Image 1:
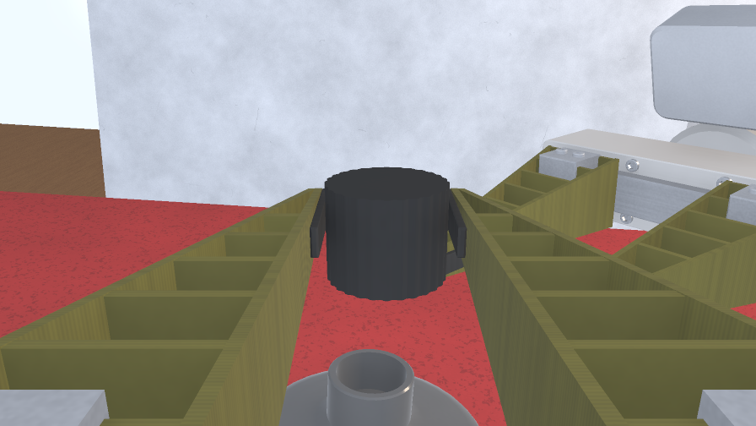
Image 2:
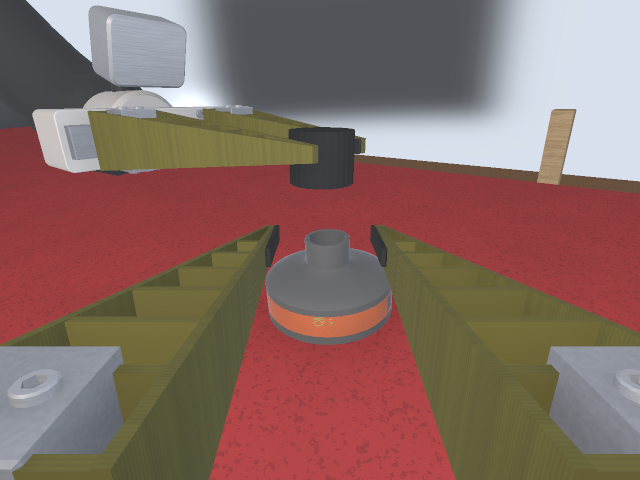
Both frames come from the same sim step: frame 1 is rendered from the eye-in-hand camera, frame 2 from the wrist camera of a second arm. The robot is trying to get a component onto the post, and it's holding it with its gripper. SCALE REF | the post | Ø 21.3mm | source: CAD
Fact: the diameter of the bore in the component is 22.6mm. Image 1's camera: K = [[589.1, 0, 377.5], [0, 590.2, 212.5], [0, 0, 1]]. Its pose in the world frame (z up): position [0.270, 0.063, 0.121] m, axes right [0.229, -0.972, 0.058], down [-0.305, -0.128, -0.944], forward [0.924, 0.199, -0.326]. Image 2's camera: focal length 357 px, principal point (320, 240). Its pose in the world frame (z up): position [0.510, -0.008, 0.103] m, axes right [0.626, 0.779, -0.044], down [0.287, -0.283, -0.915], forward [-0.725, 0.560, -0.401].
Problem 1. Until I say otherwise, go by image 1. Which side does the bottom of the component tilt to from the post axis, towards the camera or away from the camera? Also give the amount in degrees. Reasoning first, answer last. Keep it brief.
Bottom at (386, 273)
20 mm back along its center line: (386, 190)
If it were straight, that would be at (392, 190)
The difference has a component of 0.2 px away from the camera
At about 1.32 px/mm, that's 0.2 / 1.32 = 0.2 mm
Its top leans asin(0.2 / 20) = 1° that way, so its bottom points towards the camera
=> 1° towards
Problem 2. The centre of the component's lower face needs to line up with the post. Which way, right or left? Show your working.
Bottom at (386, 273), post at (371, 371)
Gap along the axis ≈ 26.6 mm
Pushed straight on, it lands at (379, 372)
Its miss has a component of 8.3 px right
Scale that way ≈ 4.07 px/mm
Offset = 8.3 / 4.07 = 2.0 mm
=> Left
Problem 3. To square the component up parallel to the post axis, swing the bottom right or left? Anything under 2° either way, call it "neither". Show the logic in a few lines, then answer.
Bottom at (386, 273)
20 mm back along its center line: (386, 190)
If it were straight, that would be at (392, 190)
The difference has a component of 5.3 px left
At about 4.55 px/mm, that's 5.3 / 4.55 = 1.2 mm
Its top leans asin(1.2 / 20) = 3° that way, so its bottom points right
=> Left
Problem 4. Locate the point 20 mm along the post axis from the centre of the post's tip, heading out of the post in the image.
(376, 298)
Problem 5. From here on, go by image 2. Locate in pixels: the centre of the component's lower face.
(321, 182)
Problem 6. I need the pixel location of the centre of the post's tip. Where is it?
(327, 237)
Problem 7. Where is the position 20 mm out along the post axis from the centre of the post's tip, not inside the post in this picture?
(325, 195)
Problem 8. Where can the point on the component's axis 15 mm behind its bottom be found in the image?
(321, 146)
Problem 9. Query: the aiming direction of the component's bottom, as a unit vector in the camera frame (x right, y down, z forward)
[0.00, 0.93, 0.36]
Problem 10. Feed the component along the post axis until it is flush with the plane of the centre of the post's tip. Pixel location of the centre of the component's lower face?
(324, 238)
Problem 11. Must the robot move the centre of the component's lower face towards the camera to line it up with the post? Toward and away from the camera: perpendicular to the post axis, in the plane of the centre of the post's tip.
No
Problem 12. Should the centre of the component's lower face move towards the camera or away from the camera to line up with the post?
Away
